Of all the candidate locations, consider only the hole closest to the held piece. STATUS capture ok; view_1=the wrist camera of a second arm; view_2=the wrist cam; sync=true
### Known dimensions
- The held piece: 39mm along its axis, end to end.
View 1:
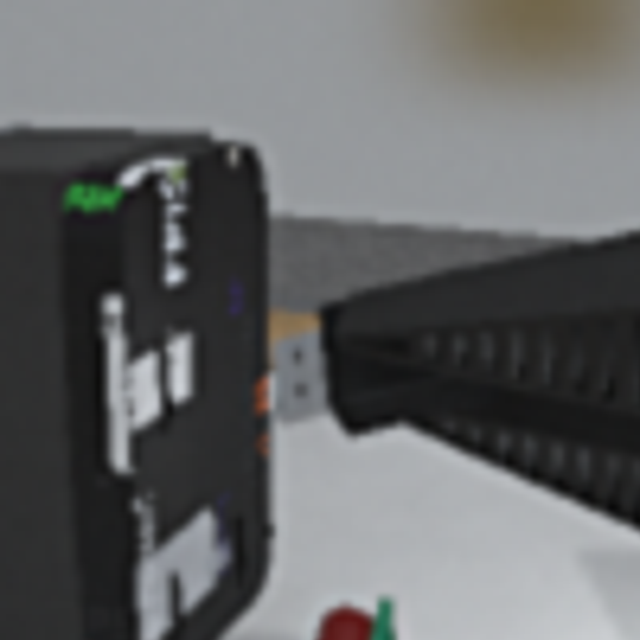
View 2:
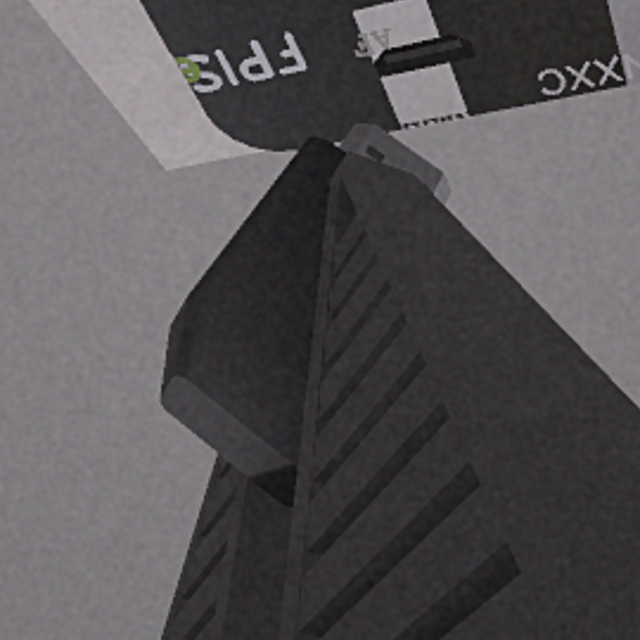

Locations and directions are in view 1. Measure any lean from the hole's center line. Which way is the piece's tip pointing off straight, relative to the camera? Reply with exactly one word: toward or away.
toward
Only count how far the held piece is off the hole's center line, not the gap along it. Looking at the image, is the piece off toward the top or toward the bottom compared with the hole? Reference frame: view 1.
It's off toward the top of the image.
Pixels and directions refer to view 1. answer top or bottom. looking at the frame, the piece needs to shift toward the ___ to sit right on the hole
bottom
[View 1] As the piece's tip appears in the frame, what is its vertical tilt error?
Tip tilted down
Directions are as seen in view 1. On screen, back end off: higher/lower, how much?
Higher, 19°
